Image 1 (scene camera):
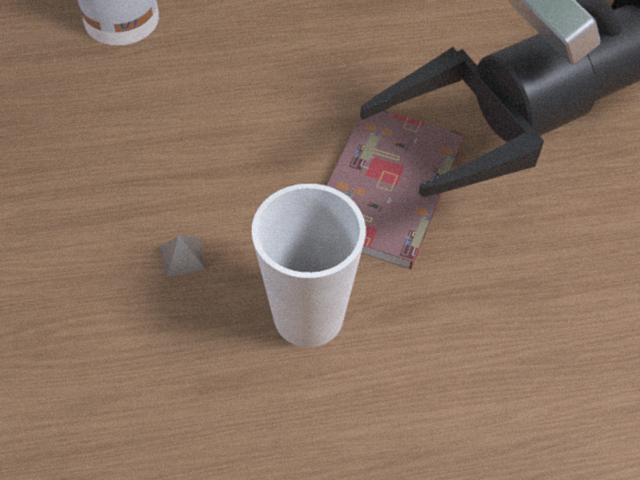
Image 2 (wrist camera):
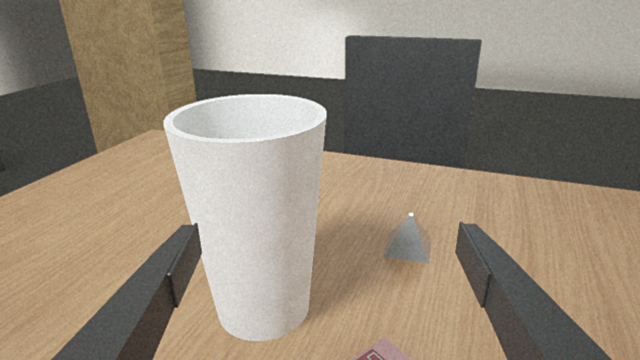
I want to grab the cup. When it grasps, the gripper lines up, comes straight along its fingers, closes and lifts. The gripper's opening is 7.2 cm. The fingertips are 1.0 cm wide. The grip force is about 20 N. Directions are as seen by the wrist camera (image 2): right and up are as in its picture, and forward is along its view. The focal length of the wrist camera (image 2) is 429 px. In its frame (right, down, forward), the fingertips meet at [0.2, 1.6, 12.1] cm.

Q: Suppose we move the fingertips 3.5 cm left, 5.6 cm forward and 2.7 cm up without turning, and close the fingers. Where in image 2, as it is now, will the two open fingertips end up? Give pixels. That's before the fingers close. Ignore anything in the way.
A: [153, 154] and [327, 153]

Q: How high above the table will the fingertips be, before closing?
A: 9.9 cm

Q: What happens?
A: It slips out as the fingers close.

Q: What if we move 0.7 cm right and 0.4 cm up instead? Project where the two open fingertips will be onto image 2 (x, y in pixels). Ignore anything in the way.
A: [226, 224] and [483, 223]

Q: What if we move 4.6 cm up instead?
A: [200, 75] and [456, 72]
